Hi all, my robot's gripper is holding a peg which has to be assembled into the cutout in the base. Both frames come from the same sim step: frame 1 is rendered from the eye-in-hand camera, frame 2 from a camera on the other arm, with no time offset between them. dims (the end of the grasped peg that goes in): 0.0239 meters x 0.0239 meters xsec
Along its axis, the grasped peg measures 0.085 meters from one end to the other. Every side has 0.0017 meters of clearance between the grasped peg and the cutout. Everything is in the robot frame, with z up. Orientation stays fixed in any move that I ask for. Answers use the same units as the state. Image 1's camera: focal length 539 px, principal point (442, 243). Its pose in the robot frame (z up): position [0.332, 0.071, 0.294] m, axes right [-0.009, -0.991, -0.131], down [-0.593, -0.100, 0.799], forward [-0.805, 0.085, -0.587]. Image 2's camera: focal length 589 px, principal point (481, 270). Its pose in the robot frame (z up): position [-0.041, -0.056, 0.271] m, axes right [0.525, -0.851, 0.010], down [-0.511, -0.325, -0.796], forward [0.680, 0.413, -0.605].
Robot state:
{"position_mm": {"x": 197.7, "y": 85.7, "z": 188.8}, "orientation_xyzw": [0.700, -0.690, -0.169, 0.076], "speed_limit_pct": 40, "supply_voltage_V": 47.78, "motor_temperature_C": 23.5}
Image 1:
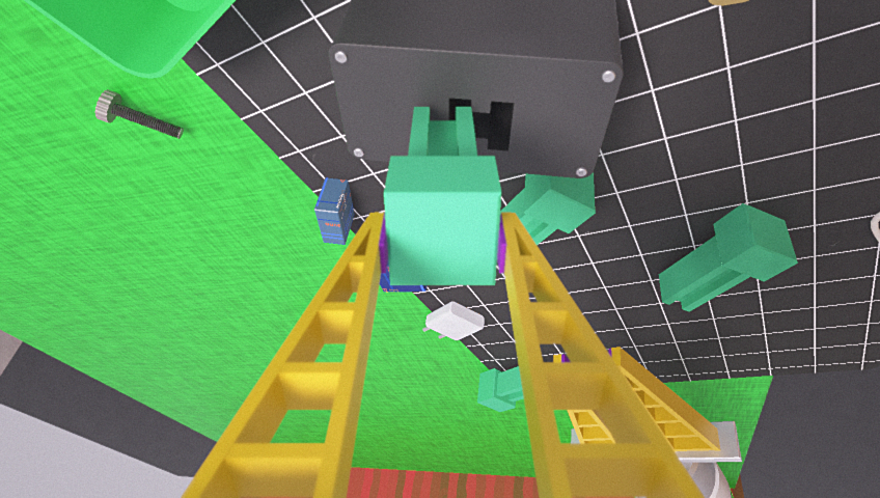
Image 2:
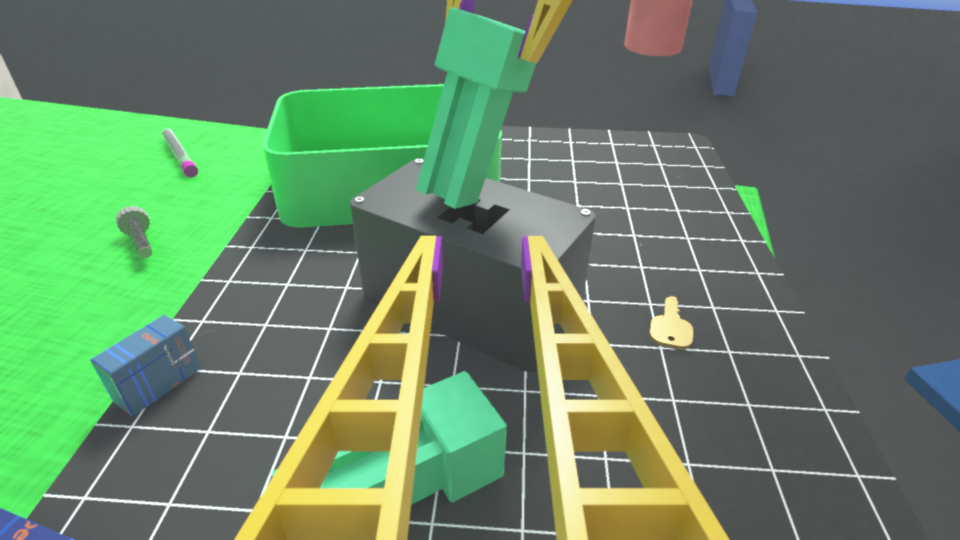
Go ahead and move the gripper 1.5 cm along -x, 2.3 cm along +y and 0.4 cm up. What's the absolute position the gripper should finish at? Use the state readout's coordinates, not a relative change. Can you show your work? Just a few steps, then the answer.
Now at {"x": 197.7, "y": 85.7, "z": 188.8}
Move by {"x": -15.0, "y": 23.0, "z": 4.0}
x: 197.7 - 15.0 = 182.7
y: 85.7 + 23.0 = 108.7
z: 188.8 + 4.0 = 192.8
Answer: {"x": 182.7, "y": 108.7, "z": 192.8}

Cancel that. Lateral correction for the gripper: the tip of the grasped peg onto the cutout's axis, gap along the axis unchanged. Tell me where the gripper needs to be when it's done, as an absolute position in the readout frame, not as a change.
{"x": 198.7, "y": 70.2, "z": 188.8}

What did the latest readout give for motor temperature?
23.5 C
